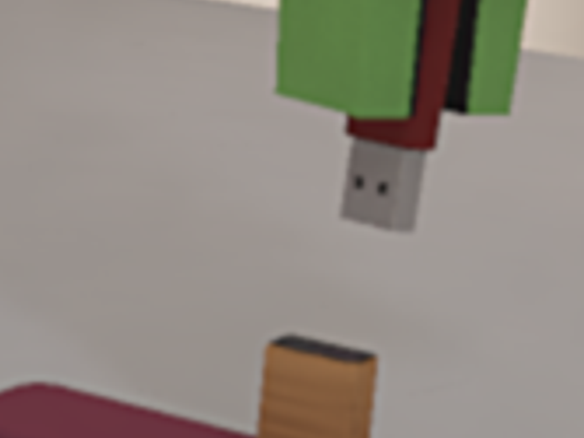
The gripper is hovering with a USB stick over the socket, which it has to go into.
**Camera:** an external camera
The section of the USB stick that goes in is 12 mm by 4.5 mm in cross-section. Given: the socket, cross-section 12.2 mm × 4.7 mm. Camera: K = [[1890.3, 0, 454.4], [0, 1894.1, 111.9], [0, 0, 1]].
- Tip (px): (376, 225)
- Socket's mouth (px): (322, 349)
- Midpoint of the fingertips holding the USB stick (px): (393, 104)
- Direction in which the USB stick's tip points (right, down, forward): [-0.16, 0.99, 0.03]
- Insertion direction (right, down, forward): [-0.11, 0.99, 0.13]
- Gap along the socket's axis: 16 mm
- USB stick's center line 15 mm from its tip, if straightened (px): (387, 123)
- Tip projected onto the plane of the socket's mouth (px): (365, 332)
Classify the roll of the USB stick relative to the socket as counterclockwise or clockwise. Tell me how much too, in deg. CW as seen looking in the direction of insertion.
Clockwise, 23°
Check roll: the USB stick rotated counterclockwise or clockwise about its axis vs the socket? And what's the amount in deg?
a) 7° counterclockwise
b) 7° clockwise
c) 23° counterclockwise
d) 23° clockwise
d
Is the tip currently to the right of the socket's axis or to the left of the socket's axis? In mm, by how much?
Right, 6 mm
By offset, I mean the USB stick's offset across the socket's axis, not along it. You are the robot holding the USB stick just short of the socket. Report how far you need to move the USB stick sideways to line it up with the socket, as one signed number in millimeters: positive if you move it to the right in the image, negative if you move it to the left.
-6 mm
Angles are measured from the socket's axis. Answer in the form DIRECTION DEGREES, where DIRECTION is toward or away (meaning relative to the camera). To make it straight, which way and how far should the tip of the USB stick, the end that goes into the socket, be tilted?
away 6
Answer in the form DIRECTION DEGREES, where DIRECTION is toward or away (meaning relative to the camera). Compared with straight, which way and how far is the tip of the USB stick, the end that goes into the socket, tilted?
toward 6
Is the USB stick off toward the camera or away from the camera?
away from the camera
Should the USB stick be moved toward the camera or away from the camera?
toward the camera
